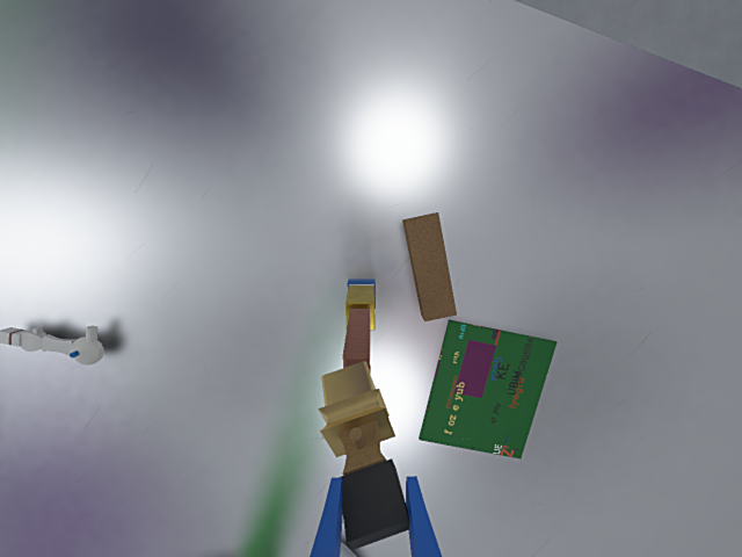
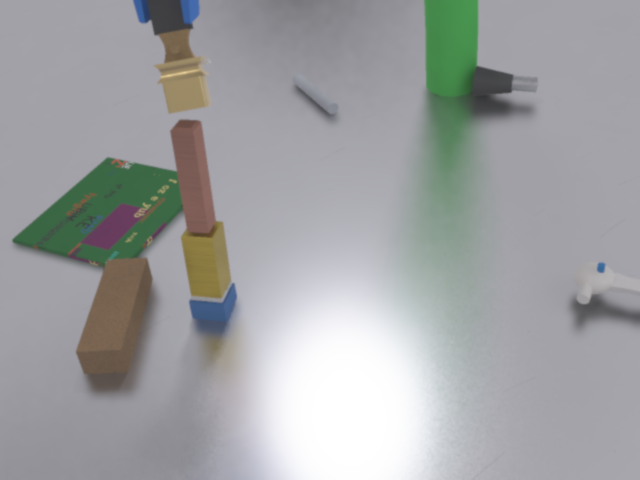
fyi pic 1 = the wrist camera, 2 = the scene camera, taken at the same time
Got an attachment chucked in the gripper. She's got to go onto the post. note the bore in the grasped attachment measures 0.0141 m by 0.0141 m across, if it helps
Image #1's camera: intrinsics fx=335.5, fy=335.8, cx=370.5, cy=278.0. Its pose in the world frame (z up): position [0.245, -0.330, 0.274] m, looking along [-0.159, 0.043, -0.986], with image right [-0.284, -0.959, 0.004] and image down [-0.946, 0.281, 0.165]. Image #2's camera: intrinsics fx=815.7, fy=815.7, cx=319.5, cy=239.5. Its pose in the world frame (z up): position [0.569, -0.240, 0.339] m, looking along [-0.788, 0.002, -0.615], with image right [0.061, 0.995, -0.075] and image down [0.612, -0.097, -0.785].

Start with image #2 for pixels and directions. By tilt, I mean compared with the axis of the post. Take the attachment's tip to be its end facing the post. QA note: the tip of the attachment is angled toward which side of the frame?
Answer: Right

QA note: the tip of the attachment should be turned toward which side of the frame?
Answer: Left

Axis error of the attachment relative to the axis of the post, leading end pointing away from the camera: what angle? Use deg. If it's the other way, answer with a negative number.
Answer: -21

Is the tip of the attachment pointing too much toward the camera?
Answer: Yes

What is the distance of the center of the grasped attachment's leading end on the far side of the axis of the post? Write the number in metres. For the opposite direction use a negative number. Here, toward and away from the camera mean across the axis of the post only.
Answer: +0.001

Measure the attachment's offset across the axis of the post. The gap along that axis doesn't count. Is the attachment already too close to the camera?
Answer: No

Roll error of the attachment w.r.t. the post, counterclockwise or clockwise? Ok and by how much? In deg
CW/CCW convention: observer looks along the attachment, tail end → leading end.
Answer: Counterclockwise, 15°

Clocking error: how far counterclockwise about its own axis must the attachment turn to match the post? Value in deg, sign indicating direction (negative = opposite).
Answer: -15

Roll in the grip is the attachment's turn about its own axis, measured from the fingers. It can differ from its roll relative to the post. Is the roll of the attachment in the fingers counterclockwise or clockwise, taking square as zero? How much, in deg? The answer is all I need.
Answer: Counterclockwise, 13°
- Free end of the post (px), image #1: [356, 368]
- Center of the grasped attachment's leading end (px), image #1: [349, 382]
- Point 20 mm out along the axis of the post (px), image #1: [355, 393]
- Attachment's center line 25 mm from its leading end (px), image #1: [359, 432]
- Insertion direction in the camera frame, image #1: [-0.01, -0.26, 0.97]
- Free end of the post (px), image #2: [185, 123]
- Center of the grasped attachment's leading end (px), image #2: [190, 109]
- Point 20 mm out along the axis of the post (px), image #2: [179, 88]
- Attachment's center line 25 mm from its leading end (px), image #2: [180, 62]
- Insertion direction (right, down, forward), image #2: [0.06, 0.84, 0.54]
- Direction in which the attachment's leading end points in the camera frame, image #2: [0.18, 0.96, 0.21]
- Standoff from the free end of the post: 0.007 m
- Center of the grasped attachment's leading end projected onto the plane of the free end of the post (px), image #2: [192, 121]
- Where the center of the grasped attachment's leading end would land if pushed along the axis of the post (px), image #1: [350, 373]

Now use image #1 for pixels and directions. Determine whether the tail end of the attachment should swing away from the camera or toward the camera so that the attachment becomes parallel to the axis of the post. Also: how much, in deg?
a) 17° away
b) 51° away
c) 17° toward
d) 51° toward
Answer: c

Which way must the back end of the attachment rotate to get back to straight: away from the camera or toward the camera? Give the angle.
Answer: Toward the camera, 17°
